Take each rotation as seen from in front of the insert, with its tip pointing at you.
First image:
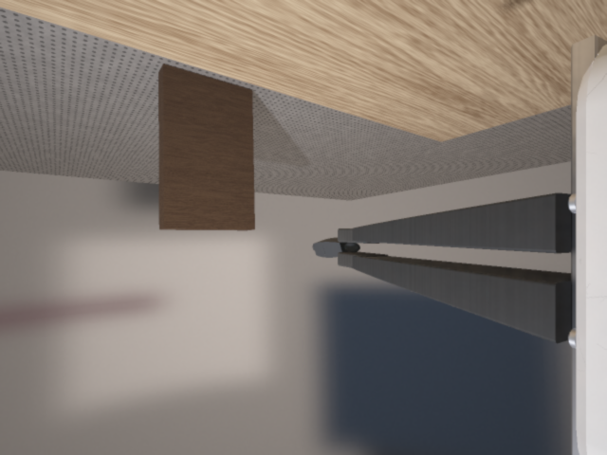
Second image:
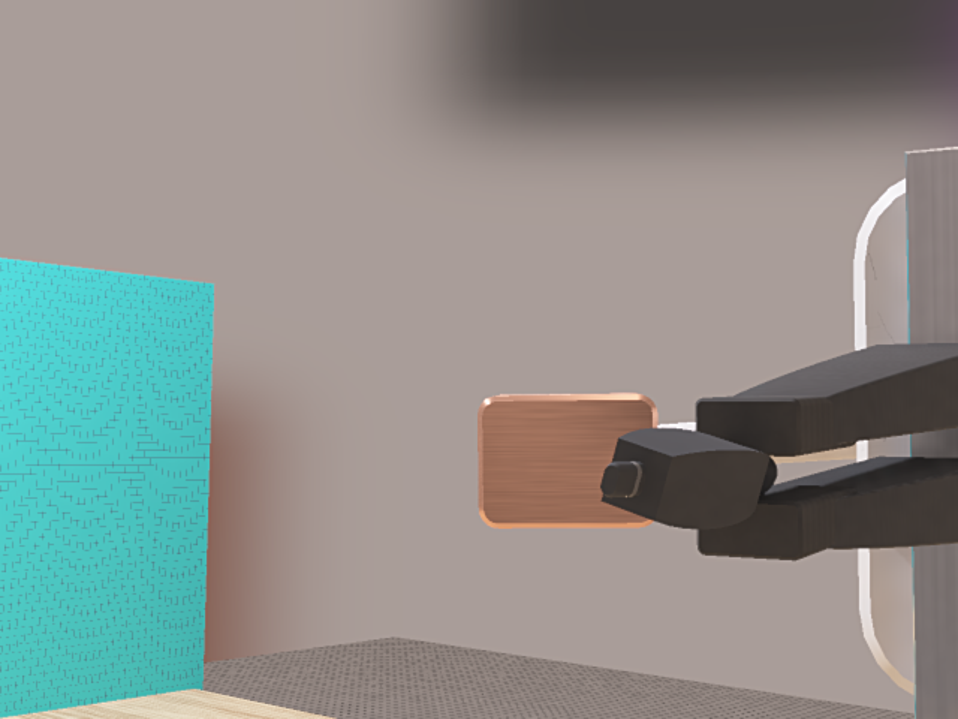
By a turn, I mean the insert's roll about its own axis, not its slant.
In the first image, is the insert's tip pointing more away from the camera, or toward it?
away
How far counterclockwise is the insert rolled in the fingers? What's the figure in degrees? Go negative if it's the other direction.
-16
